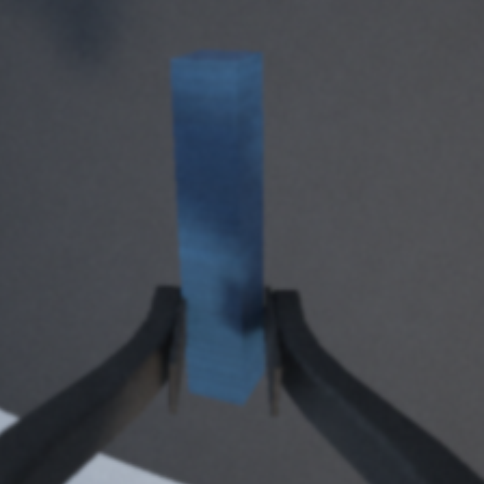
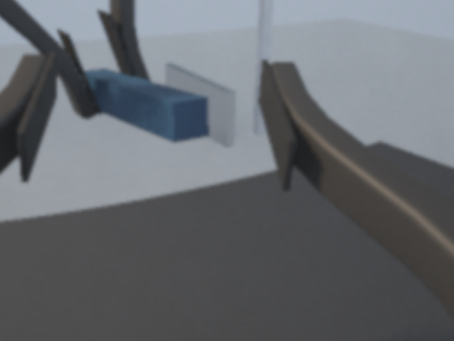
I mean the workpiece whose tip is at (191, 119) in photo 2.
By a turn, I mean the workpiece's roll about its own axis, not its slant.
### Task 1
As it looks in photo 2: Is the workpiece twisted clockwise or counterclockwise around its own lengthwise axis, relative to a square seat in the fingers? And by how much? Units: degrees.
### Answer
22 degrees clockwise

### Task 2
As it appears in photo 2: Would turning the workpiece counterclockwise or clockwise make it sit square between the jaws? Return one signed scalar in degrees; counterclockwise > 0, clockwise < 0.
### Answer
+22

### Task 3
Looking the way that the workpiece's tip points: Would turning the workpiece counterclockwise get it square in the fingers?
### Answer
no

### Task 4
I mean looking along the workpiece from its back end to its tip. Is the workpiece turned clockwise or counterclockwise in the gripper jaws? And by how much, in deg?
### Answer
22 degrees counterclockwise
